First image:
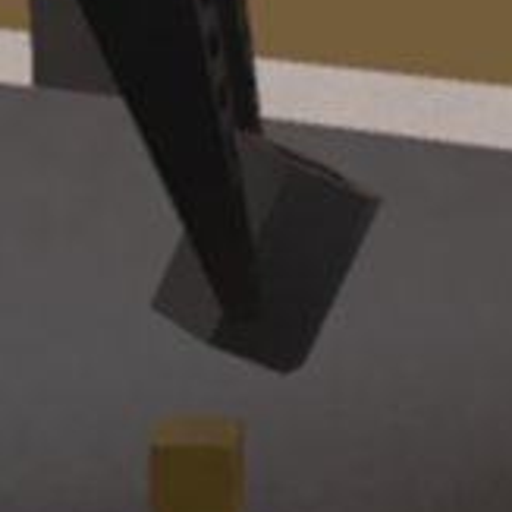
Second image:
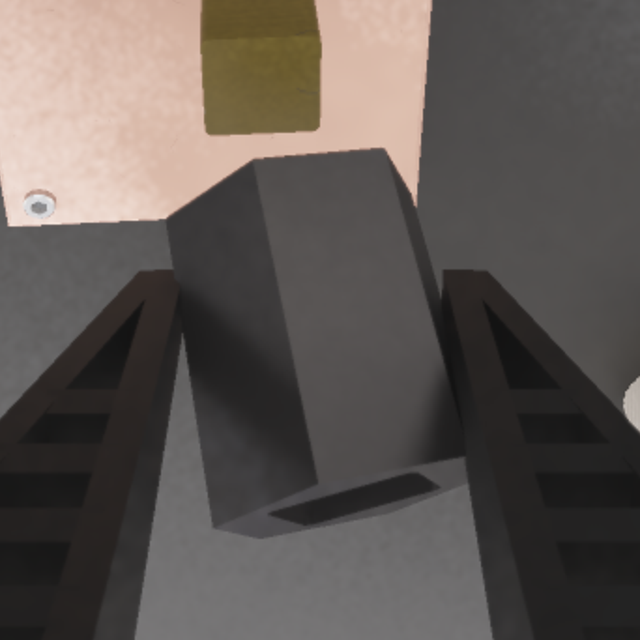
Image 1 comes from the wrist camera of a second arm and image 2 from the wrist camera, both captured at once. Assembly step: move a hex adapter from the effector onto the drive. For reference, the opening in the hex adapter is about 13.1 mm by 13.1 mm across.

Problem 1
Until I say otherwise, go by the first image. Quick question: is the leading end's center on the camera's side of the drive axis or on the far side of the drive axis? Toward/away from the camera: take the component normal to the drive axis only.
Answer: Far side

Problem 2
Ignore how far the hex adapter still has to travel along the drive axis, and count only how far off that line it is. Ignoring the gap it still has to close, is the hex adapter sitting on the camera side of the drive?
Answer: No

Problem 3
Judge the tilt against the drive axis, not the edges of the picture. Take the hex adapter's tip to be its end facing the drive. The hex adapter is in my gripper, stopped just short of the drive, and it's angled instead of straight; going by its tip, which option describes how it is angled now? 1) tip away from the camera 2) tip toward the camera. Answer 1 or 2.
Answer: 2

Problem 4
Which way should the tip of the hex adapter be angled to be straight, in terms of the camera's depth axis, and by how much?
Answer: Away from the camera, 6°

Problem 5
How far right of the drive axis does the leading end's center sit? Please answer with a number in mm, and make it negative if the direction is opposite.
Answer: 4.7

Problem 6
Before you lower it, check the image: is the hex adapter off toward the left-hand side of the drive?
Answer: No

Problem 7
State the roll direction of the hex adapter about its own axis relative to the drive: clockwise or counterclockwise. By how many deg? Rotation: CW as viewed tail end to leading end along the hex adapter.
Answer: Counterclockwise, 20 degrees

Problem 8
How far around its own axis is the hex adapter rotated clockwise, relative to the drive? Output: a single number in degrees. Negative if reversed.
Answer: -20

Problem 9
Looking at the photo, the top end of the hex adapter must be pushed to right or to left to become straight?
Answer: left

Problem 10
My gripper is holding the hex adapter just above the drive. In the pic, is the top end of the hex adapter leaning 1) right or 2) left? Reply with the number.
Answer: 1

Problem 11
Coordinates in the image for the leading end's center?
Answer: [227, 337]

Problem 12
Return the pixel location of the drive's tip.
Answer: [196, 430]

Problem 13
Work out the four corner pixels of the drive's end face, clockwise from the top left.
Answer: [159, 414], [243, 416], [235, 446], [147, 444]

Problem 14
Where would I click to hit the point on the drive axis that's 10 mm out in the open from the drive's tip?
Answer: [195, 365]

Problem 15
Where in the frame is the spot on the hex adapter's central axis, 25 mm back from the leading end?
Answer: [300, 181]

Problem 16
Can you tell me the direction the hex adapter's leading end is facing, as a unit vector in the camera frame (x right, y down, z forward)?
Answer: [-0.43, 0.89, 0.15]

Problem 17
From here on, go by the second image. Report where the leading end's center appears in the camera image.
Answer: [292, 202]

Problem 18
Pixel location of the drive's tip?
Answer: [262, 87]

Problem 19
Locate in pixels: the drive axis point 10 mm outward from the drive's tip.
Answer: [266, 146]

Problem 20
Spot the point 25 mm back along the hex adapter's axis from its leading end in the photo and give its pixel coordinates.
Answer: [349, 464]

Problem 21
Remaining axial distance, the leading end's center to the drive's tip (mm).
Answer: 13.5 mm

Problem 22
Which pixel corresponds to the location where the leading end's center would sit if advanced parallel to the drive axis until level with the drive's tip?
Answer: [284, 119]

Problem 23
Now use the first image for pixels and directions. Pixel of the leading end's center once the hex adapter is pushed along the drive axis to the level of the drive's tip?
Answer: [228, 425]
